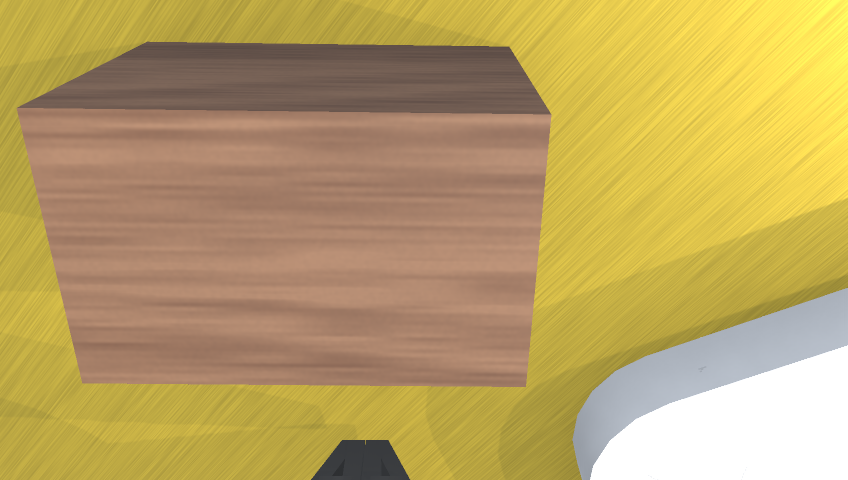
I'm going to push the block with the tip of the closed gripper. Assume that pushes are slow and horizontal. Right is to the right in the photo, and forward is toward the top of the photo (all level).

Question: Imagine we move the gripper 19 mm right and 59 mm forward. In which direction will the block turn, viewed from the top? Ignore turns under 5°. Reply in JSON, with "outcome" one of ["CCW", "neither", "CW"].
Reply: {"outcome": "CCW"}
